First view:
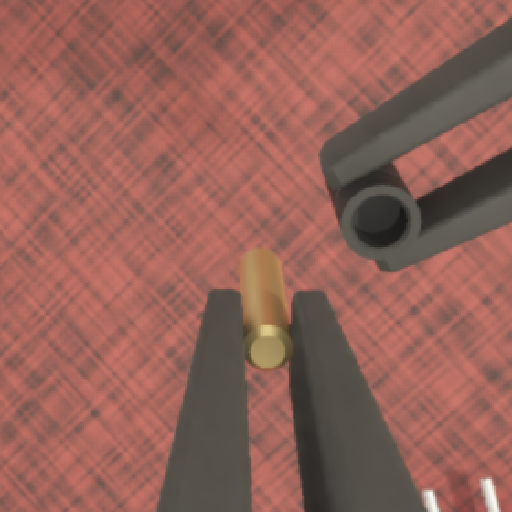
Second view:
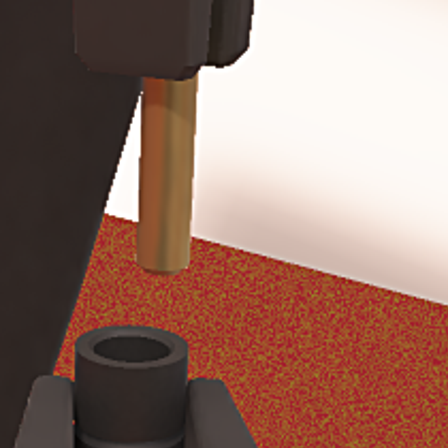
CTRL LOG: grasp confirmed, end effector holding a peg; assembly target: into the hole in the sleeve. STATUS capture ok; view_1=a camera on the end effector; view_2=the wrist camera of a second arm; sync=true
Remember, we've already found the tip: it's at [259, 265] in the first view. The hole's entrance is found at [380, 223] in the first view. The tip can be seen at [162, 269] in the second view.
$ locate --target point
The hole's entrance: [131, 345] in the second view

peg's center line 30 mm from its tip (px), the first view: [267, 351]
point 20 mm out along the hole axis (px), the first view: [402, 271]
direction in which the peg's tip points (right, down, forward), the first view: [0.02, -0.35, 0.94]
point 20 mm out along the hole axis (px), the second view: [138, 157]
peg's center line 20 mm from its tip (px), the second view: [169, 100]
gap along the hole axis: 2 mm
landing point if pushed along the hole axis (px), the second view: [161, 286]
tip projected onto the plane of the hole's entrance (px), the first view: [259, 260]
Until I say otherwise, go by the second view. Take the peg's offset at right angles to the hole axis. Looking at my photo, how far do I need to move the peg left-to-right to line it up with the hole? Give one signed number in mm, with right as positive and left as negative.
-3 mm
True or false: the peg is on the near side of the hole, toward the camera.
False
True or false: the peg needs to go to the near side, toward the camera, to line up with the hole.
True
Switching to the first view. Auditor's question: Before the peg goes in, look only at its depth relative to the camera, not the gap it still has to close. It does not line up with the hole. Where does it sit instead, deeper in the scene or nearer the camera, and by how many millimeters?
Deeper in the scene, 1 mm
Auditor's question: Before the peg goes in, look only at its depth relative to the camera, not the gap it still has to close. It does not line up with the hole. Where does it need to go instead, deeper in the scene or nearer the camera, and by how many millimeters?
Nearer the camera, 1 mm
